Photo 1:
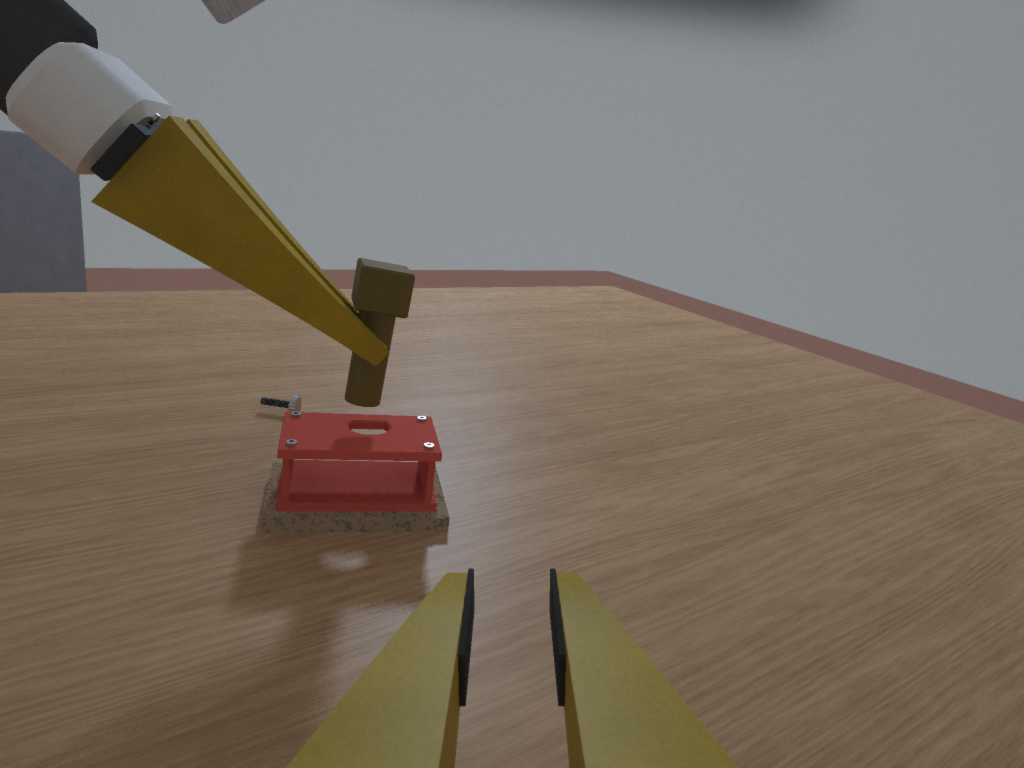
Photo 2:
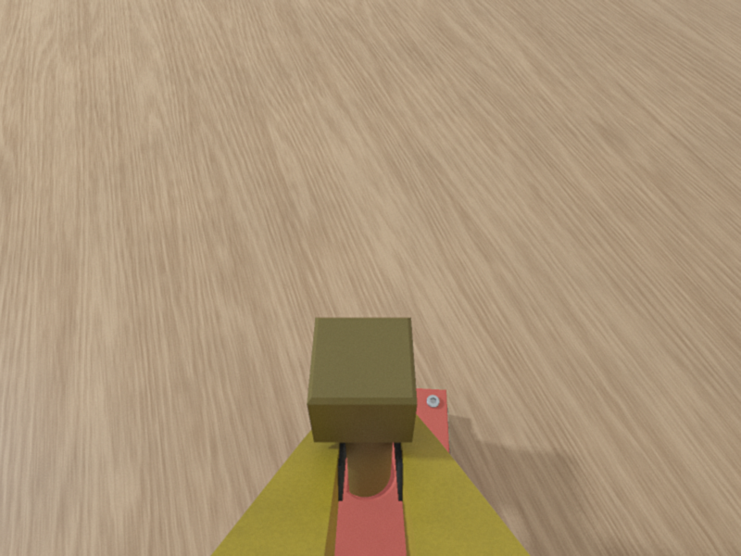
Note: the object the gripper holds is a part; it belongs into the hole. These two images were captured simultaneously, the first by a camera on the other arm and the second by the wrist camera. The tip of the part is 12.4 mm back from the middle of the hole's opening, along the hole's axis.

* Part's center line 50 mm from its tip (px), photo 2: (363, 389)
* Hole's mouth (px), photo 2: (368, 469)
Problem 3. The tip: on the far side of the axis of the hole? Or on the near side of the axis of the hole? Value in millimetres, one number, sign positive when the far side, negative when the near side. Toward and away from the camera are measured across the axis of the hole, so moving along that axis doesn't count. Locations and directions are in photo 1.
+0.9
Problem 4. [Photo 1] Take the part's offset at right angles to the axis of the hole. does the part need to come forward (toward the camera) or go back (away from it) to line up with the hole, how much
forward, 0.9 mm
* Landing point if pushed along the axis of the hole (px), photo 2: (364, 480)
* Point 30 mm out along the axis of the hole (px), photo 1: (373, 366)
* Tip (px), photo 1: (362, 400)
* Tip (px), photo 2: (364, 470)
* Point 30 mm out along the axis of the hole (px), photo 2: (370, 439)
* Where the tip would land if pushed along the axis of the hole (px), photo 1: (360, 424)
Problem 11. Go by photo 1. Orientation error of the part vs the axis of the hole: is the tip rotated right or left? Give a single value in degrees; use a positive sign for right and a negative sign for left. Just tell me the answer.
-6
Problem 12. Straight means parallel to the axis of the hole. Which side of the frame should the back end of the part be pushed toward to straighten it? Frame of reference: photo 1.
Left
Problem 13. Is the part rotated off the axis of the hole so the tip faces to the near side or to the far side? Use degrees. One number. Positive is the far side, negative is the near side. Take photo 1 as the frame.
-2
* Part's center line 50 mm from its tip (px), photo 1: (380, 298)
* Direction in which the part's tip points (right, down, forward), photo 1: [-0.22, 0.94, 0.26]
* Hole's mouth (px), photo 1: (369, 425)
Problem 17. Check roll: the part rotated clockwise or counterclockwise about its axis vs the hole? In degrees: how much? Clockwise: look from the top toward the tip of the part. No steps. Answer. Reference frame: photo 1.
Counterclockwise, 3 deg
